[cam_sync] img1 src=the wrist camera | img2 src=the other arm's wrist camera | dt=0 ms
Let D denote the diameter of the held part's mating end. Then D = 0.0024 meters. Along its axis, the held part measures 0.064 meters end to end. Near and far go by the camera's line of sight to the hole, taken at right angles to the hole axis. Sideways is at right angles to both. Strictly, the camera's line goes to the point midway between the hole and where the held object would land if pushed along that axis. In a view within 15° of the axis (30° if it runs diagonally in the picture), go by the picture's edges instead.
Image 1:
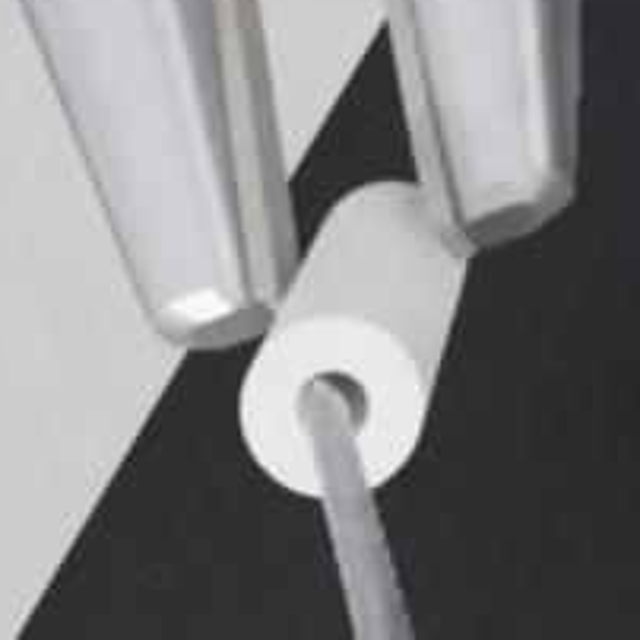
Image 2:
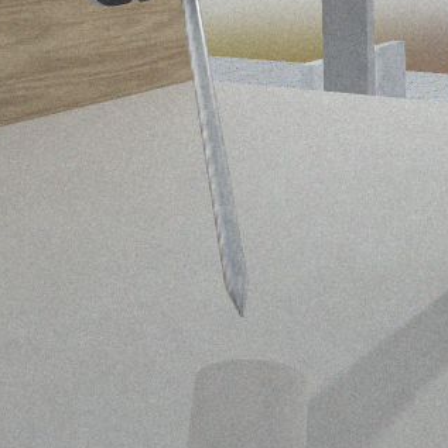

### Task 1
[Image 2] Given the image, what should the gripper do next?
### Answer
Tilt the held part's tail end 13° right and 9° closer to the camera, pivoting on its tip. Shift the held part 1.5 mm right and 3.2 mm farther from the camera. Then push it straight in.
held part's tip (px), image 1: (316, 382)
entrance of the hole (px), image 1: (332, 406)
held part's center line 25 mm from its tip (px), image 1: (373, 594)
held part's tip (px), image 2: (242, 316)
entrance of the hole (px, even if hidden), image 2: (251, 381)
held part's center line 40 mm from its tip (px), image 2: (197, 43)
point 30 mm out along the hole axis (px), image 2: (272, 125)
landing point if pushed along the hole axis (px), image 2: (237, 368)
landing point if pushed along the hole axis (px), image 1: (330, 349)

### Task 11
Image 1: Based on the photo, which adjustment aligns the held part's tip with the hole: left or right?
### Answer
right

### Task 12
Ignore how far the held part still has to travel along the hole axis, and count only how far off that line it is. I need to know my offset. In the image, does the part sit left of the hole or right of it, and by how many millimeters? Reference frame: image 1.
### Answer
Left of it, 1.4 mm
